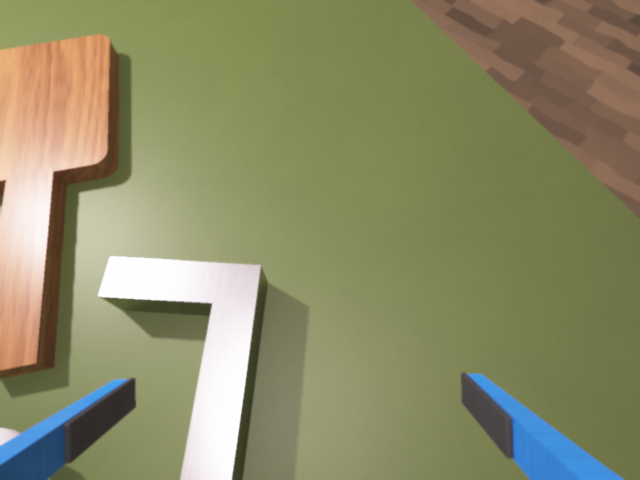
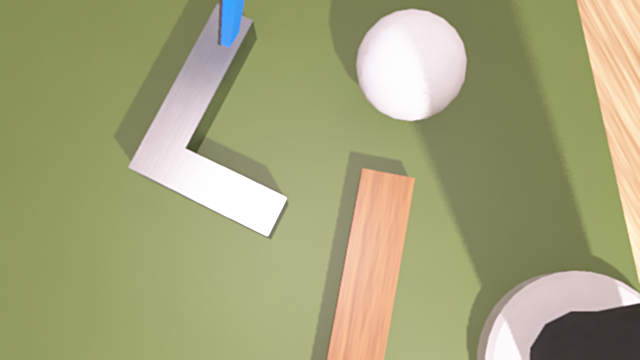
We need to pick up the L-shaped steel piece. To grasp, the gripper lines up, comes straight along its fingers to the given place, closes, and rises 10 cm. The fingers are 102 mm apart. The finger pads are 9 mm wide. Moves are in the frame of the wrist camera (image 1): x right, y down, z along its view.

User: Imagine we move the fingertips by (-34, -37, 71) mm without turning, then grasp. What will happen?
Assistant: A finger hits the L-shaped steel piece on the way in.

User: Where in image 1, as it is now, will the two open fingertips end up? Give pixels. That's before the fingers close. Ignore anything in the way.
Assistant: (128, 263) and (340, 258)

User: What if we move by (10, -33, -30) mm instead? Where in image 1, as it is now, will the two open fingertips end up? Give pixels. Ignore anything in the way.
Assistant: (127, 301) and (544, 293)

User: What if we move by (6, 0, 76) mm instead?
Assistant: (214, 337) and (421, 333)
